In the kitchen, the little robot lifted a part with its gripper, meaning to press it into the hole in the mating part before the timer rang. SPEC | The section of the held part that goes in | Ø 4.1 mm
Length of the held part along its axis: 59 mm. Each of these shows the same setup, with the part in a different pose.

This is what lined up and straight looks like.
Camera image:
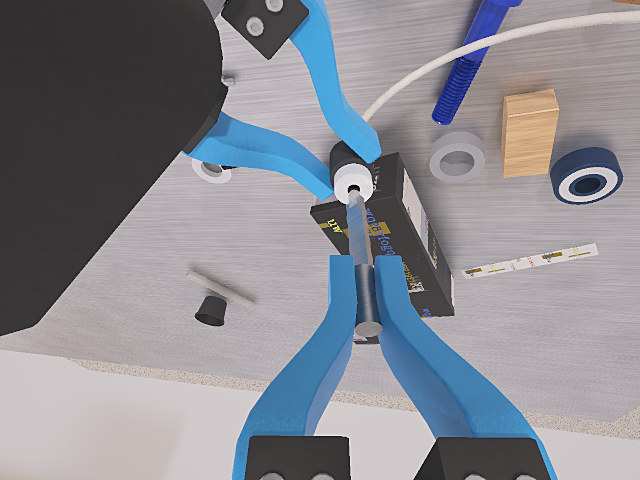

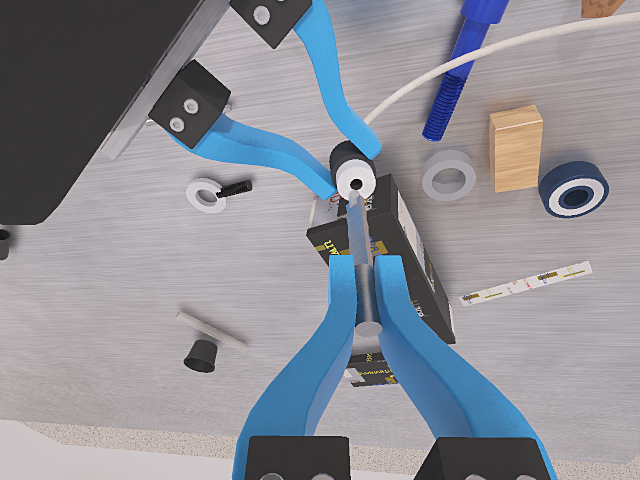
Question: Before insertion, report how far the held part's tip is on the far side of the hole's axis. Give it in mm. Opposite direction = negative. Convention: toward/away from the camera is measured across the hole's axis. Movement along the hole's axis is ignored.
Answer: 1
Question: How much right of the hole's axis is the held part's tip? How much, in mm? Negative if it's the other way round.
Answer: -2
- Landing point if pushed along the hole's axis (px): (352, 188)
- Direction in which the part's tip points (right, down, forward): [0.00, -0.69, 0.72]
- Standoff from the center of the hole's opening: 4 mm

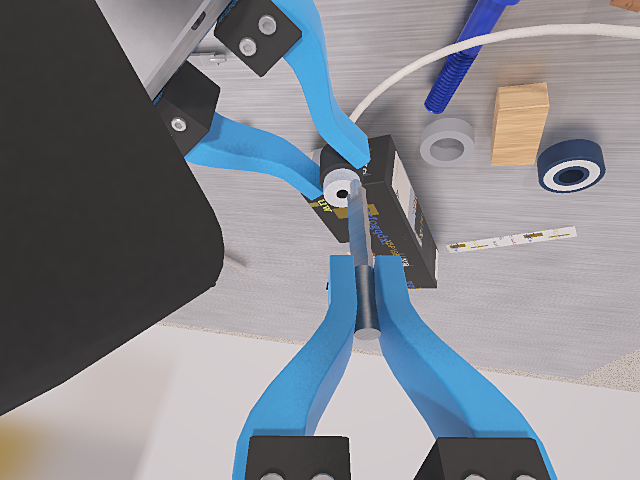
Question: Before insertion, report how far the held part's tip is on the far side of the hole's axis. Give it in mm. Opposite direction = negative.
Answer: -9
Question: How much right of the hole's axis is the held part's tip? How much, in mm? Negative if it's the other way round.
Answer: 5
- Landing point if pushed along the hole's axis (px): (354, 174)
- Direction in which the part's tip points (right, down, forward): [0.01, -0.78, 0.63]
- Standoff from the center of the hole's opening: 4 mm

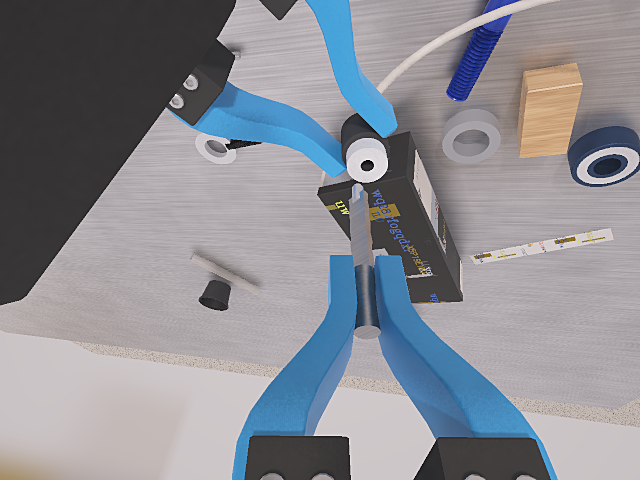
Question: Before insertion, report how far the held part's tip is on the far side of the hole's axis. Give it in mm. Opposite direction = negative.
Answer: 7
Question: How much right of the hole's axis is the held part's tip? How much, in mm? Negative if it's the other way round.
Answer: -4
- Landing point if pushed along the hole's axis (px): (357, 183)
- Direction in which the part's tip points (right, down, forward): [0.02, -0.74, 0.67]
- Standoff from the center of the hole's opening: 2 mm

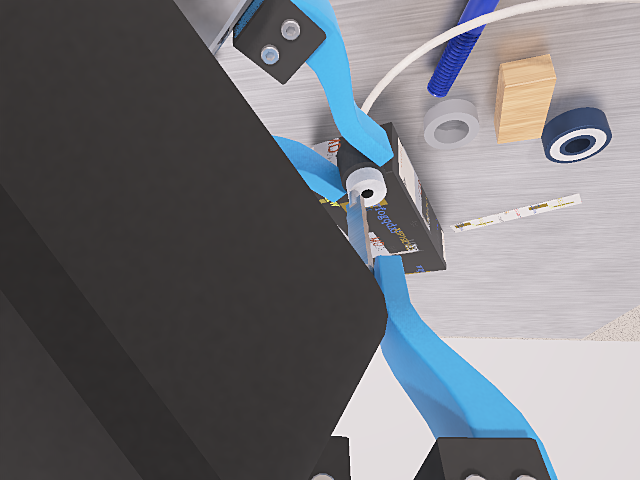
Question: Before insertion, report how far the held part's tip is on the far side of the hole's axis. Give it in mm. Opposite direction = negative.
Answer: -3
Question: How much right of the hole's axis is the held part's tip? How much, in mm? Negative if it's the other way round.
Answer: -5
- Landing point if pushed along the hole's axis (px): (353, 190)
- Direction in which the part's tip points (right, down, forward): [0.00, -0.69, 0.72]
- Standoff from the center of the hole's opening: 1 mm

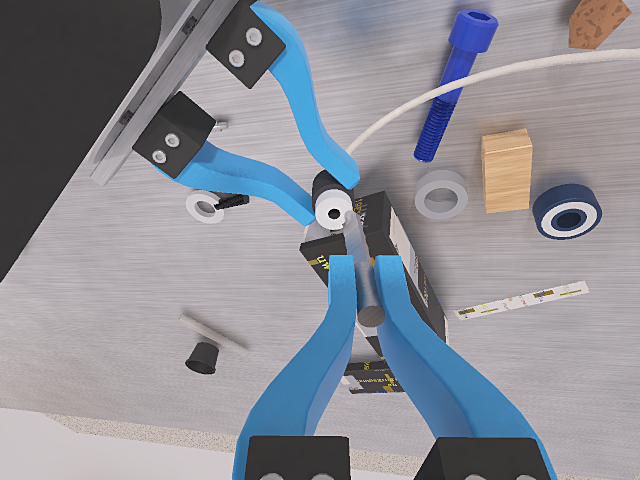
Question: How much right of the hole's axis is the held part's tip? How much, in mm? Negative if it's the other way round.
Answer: 6
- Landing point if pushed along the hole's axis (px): (349, 213)
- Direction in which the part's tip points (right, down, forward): [-0.02, -0.50, 0.86]
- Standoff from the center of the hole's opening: 1 mm

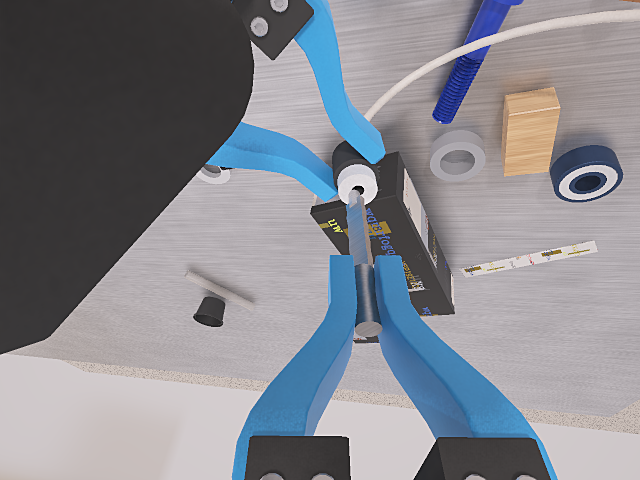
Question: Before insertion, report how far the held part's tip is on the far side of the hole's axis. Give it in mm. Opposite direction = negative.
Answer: 0
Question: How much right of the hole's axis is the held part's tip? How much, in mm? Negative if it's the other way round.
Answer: -1
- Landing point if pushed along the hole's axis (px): (353, 191)
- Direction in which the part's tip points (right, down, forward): [0.00, -0.69, 0.72]
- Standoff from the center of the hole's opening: 1 mm

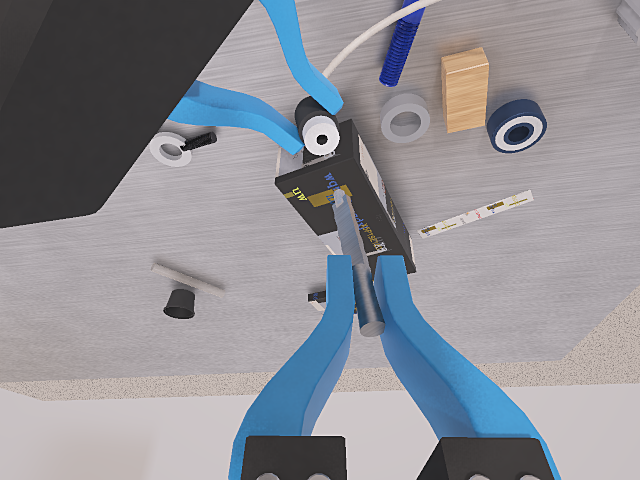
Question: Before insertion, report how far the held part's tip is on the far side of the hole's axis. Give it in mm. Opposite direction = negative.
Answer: 6
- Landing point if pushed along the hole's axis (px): (325, 151)
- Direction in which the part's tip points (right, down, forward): [-0.11, -0.69, 0.71]
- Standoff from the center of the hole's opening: 29 mm
